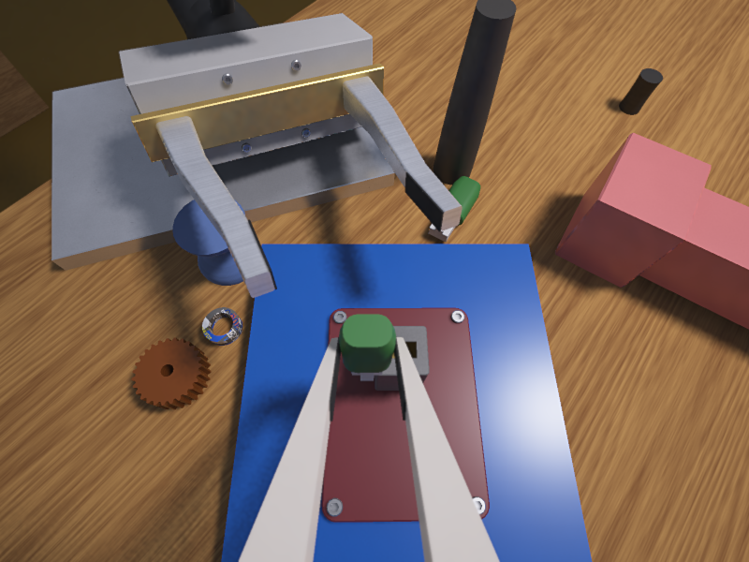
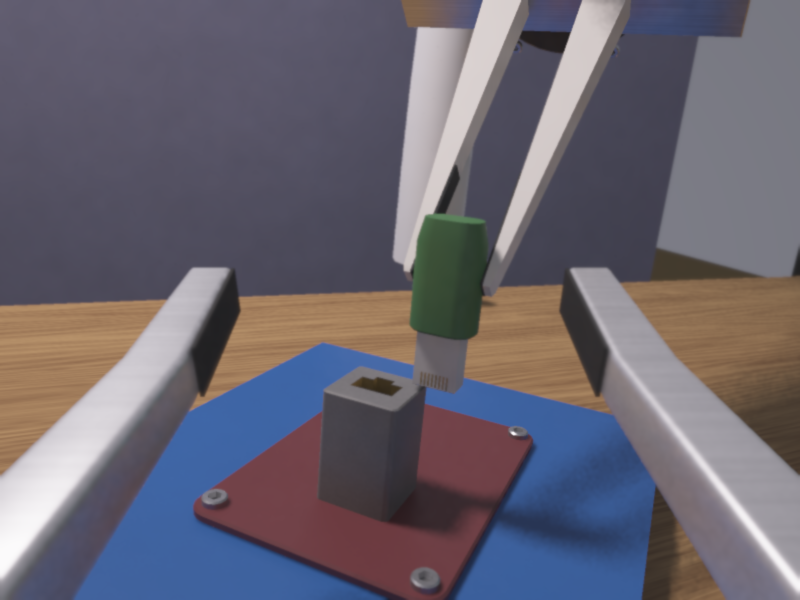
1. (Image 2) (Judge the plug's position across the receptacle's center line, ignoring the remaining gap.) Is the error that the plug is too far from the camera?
Yes

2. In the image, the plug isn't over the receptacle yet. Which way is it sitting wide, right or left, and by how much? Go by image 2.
Right, 15.7 mm
